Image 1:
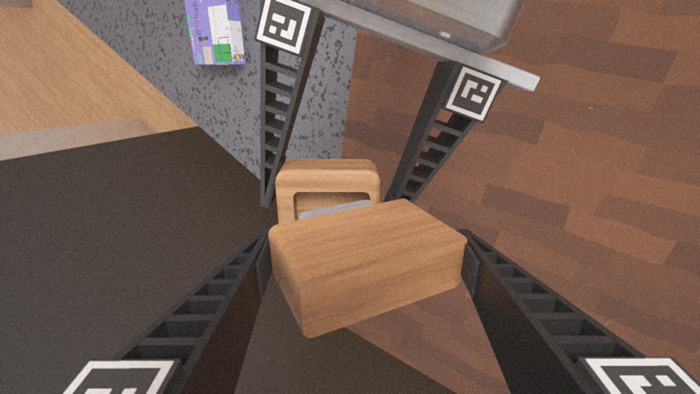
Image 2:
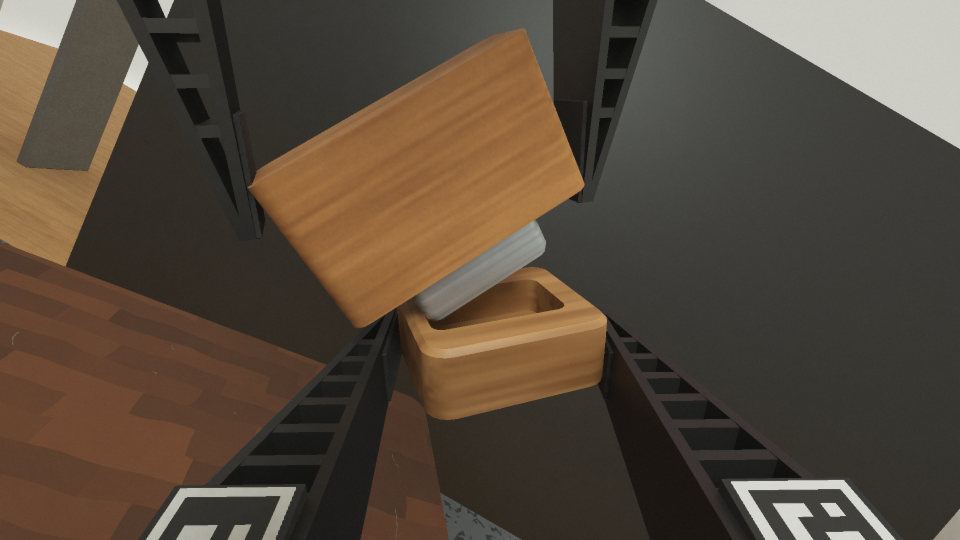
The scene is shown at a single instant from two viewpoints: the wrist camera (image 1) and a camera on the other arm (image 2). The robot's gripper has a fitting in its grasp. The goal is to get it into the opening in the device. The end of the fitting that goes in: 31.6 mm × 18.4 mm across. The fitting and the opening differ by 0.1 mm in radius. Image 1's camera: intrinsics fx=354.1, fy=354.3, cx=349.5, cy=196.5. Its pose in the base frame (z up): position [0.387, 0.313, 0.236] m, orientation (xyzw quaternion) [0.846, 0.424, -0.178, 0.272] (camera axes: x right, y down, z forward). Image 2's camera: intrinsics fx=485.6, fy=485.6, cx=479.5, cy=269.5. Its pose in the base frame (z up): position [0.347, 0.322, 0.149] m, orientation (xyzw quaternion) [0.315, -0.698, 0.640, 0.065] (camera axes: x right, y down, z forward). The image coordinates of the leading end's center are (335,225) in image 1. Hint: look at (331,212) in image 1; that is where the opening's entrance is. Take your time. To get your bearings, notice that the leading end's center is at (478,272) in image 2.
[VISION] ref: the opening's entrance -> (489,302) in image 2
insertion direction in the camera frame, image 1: [0.00, -0.39, 0.92]
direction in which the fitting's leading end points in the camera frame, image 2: [0.43, 0.77, 0.46]
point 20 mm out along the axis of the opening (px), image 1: (329,236)
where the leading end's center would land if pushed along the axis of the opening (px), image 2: (479,299)
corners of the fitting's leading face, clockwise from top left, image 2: (416,293), (517,229), (548,250), (433,324)
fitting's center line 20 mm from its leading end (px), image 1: (357,248)
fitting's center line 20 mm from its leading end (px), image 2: (438,201)
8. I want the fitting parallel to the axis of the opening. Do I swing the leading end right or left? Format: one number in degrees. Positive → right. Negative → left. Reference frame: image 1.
26
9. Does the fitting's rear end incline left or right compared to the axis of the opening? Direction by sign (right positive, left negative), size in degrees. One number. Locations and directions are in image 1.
26
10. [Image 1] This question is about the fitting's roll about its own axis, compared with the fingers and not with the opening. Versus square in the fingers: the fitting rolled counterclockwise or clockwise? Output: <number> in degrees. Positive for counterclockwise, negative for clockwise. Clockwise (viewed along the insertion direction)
-1
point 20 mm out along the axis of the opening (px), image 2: (488,220)
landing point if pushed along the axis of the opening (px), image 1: (335,217)
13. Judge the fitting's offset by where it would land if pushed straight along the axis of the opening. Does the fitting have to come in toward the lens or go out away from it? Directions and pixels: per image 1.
in
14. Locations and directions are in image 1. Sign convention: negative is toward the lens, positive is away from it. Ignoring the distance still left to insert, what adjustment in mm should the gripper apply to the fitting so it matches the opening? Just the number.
-2.3
